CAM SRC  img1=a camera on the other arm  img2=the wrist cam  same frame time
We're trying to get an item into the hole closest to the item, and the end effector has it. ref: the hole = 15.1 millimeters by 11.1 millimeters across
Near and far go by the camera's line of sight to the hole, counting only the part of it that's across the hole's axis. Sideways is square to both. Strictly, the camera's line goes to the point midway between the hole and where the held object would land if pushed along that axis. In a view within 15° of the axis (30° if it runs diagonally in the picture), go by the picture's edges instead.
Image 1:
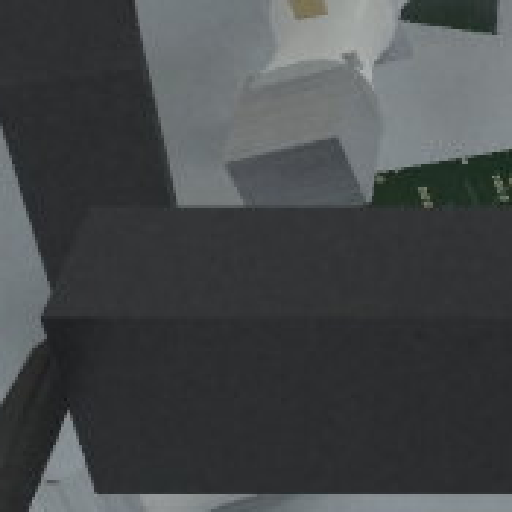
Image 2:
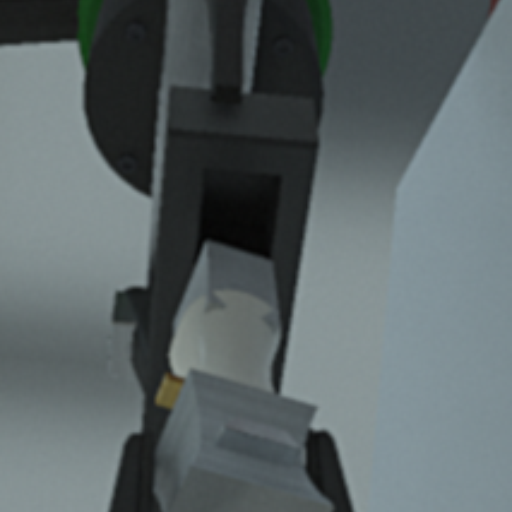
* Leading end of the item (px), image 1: [296, 183]
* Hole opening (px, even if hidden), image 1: [248, 296]
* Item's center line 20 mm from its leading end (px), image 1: [318, 86]
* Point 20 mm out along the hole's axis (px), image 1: [282, 179]
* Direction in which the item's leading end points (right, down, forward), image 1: [0.03, 0.63, -0.78]
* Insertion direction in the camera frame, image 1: [0.00, 0.64, -0.77]
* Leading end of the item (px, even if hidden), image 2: [222, 290]
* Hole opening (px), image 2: [238, 220]
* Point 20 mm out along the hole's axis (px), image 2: [240, 289]
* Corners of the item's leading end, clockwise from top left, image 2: [207, 240], [269, 260], [236, 337], [176, 318]
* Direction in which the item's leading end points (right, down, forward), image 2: [-0.01, -0.55, 0.84]
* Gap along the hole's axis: 16.3 mm
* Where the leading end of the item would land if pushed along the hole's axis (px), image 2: [222, 234]
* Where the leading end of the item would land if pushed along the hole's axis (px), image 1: [270, 279]

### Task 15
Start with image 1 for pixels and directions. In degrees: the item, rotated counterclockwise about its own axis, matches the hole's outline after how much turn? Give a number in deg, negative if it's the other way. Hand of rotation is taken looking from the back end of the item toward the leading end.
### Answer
14

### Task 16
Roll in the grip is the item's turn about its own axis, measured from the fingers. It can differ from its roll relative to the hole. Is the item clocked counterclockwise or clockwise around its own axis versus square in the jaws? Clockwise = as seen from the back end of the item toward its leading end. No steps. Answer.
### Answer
Clockwise

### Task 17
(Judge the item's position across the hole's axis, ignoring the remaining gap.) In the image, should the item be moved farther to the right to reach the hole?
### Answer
No

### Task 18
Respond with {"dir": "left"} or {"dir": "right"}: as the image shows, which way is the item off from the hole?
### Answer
{"dir": "right"}

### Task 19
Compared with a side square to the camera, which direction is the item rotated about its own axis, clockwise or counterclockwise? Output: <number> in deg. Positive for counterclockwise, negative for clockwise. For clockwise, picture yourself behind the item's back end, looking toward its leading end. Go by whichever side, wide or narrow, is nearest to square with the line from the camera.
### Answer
-32

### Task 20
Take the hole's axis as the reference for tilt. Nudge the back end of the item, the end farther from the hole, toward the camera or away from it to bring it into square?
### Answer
Toward the camera

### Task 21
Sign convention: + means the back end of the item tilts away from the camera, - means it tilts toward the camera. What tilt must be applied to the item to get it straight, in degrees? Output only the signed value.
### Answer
-2

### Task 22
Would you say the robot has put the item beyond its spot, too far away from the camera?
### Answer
No

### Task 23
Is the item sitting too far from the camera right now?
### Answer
No

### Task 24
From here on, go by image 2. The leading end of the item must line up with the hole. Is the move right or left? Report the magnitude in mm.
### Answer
2.4 mm right

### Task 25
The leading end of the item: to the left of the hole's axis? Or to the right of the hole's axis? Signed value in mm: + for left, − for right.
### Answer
2.4

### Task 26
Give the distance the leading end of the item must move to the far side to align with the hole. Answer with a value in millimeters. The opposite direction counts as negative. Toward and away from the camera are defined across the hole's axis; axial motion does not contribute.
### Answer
-2.2
